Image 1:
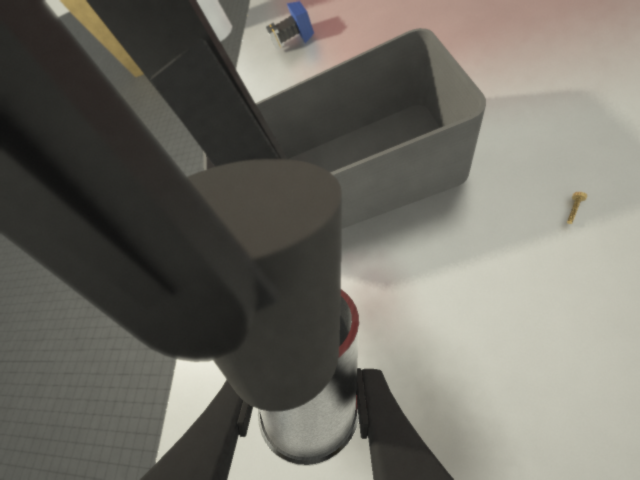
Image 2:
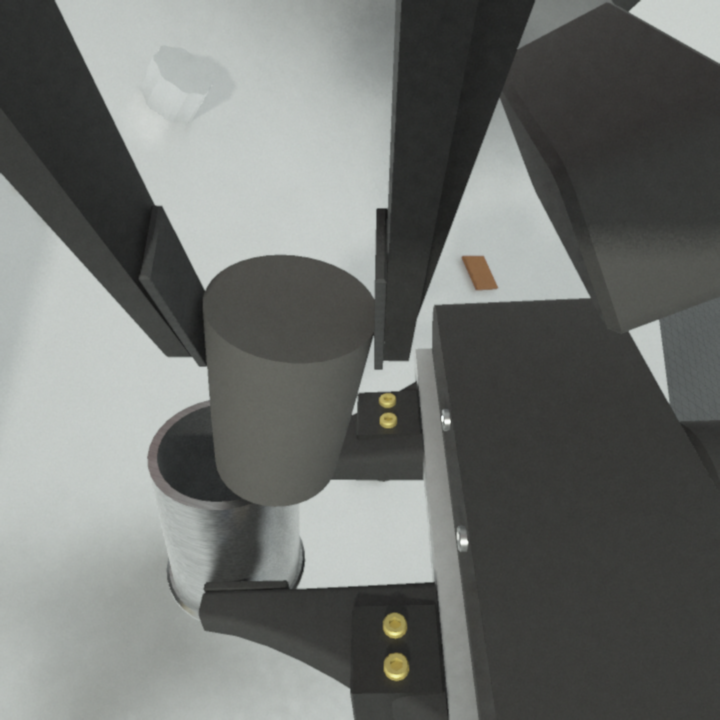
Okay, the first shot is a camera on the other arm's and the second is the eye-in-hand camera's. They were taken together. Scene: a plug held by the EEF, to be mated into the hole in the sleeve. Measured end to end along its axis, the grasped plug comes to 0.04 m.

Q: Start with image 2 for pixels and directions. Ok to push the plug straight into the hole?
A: Not yet. Swing the plug's tail end 4.7 degrees left and 3.1 degrees away from the camera, pivoting on its leading end. Move the plug 1.05 cm left and 0.46 cm away from the camera. Then push it straight in.

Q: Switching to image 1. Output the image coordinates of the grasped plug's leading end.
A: [284, 351]

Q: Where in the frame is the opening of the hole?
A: [299, 317]

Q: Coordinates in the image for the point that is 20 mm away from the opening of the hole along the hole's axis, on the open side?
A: [292, 255]

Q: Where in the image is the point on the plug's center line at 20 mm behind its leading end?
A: [267, 291]

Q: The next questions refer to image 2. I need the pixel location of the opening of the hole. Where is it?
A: [224, 448]

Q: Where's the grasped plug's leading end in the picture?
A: [276, 455]

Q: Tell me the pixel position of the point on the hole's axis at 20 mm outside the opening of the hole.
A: [216, 377]

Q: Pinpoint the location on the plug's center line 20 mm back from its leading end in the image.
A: [283, 387]

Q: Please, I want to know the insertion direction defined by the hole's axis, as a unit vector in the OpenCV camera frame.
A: [-0.06, 0.76, 0.64]

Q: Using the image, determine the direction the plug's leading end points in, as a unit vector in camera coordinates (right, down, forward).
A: [-0.15, 0.73, 0.67]

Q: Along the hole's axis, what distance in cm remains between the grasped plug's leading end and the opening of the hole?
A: 0.14 cm

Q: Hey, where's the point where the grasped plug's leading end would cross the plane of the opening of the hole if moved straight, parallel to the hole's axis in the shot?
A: [277, 460]

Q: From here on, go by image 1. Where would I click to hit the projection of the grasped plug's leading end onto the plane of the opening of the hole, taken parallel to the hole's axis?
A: [284, 355]
